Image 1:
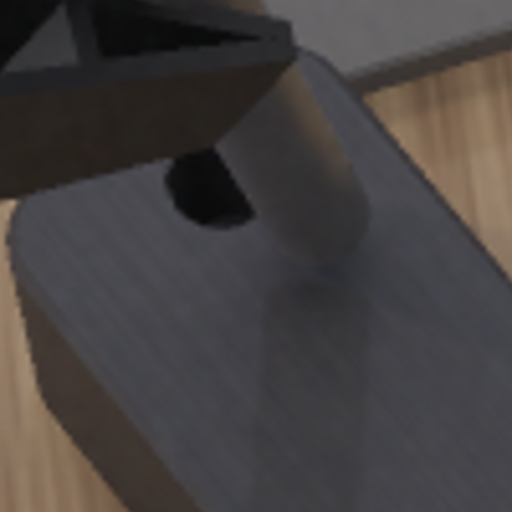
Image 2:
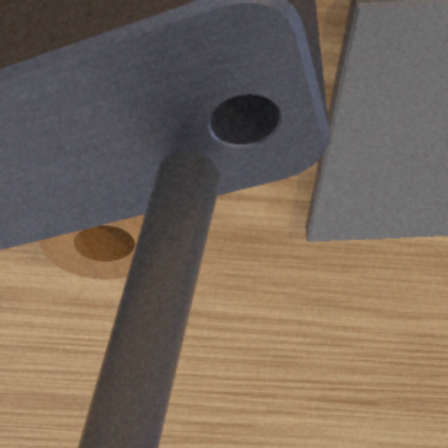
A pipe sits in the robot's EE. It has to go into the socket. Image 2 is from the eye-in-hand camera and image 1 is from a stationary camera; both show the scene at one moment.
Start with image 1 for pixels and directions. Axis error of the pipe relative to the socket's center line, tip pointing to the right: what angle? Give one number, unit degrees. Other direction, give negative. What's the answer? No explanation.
6

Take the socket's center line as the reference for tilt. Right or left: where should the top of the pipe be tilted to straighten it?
right

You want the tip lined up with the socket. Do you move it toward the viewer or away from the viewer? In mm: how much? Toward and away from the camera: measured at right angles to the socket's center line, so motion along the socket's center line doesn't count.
7.0 mm away

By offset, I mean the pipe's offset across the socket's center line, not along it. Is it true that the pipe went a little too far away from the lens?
No

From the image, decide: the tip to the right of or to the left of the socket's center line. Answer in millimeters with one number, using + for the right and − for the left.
8.6

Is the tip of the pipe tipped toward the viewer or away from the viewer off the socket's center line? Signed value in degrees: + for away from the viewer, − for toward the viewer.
13
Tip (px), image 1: (318, 213)
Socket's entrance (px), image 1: (221, 178)
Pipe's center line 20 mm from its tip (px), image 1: (290, 164)
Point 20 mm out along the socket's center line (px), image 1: (206, 80)
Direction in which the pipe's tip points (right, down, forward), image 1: [0.08, 0.14, 0.99]
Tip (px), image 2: (188, 176)
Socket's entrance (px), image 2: (244, 122)
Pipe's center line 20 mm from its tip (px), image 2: (163, 273)
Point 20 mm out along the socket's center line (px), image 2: (251, 234)
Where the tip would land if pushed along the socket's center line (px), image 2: (188, 158)
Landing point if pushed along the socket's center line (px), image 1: (320, 231)
